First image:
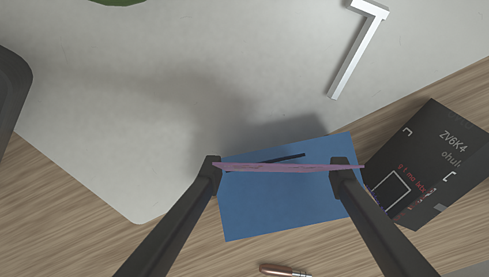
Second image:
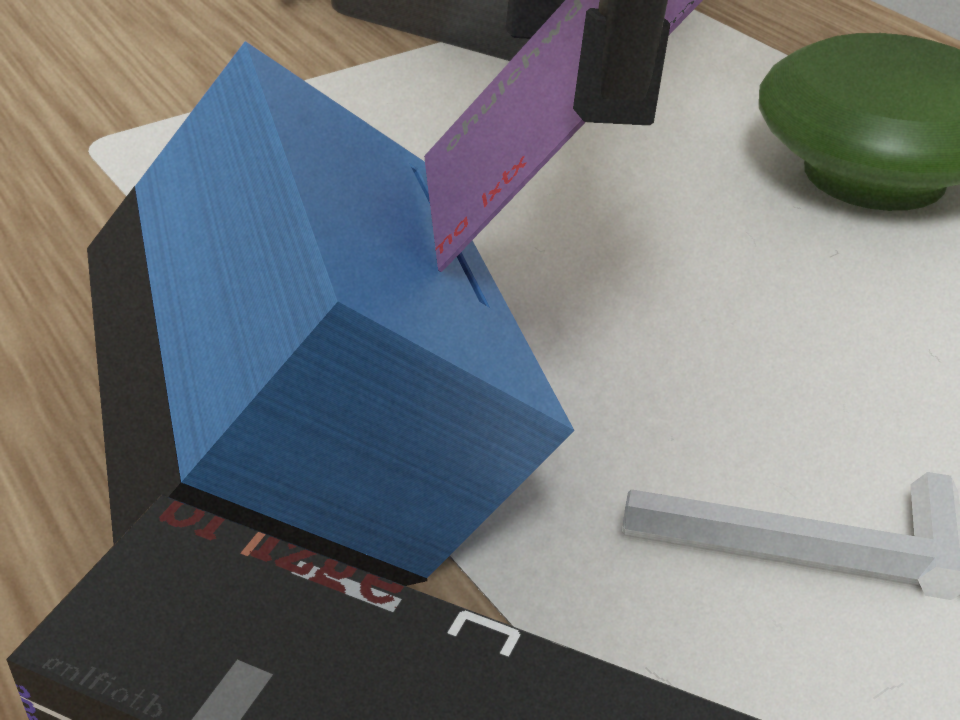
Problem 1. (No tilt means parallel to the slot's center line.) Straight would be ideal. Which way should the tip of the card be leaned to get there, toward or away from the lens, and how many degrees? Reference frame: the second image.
Toward the lens, 3°
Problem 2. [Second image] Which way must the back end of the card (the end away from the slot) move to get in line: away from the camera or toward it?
Away from the camera
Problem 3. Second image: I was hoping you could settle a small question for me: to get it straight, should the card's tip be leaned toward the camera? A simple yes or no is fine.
Yes
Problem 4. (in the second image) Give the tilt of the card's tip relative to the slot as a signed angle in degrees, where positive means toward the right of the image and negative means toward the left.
-2°
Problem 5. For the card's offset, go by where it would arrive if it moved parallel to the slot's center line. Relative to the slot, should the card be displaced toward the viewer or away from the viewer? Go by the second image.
Away from the viewer
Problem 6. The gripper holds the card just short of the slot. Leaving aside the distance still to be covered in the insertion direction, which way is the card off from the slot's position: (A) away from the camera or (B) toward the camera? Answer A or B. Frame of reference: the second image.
B
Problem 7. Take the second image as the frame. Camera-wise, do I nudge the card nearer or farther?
farther
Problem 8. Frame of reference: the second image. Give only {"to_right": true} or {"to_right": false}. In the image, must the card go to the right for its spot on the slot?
{"to_right": true}
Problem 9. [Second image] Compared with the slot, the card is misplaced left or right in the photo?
Left
